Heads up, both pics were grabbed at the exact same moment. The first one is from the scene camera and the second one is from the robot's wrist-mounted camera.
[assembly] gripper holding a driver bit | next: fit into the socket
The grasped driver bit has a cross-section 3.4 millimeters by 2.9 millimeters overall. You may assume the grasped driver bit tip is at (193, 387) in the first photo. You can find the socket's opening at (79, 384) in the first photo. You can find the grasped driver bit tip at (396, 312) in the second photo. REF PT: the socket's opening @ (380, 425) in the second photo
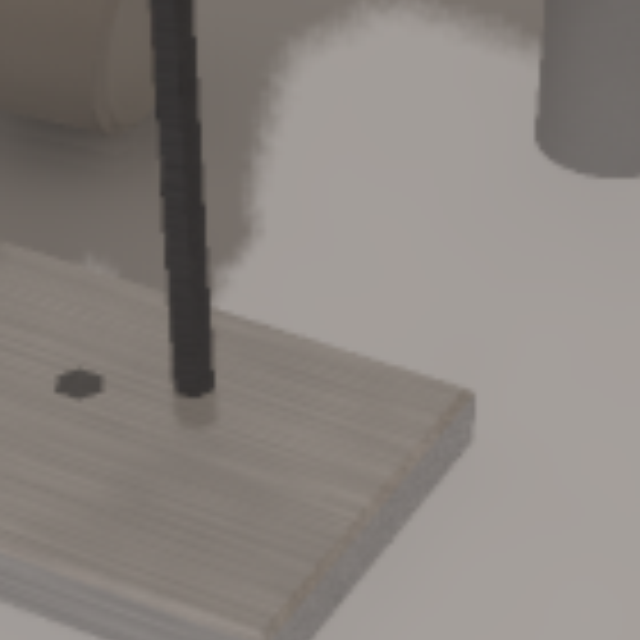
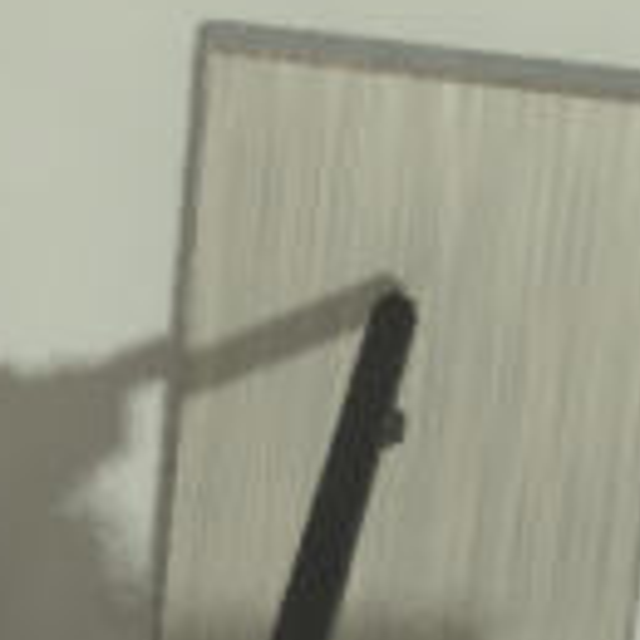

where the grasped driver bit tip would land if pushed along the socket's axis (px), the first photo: (193, 427)
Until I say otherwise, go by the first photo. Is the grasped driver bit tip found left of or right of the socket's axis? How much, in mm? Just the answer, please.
8.6 mm right
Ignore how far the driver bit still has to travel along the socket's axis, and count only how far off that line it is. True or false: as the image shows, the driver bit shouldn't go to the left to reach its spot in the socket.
False
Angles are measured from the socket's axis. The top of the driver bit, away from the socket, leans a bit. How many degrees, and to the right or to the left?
3° to the left
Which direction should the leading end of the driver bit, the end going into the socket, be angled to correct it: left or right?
left
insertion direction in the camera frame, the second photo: [-0.01, -0.23, 0.97]
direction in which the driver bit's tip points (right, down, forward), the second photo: [0.00, -0.29, 0.96]
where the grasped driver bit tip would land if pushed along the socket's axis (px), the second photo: (402, 290)
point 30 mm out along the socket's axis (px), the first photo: (73, 45)
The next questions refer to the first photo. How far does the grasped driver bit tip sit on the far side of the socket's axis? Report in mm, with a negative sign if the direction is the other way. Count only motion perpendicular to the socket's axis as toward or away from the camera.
-5.7
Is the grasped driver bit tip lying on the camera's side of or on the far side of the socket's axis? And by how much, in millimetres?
5.7 mm to the camera's side
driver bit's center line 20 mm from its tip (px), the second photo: (353, 458)
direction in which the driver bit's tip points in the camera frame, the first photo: [0.03, 0.86, 0.50]
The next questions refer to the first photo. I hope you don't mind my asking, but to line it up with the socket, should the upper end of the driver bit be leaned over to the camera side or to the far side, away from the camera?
Camera side
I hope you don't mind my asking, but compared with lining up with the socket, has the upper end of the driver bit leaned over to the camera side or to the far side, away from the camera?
Far side
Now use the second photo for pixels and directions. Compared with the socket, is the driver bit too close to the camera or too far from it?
Too close
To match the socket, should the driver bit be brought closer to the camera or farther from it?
Farther
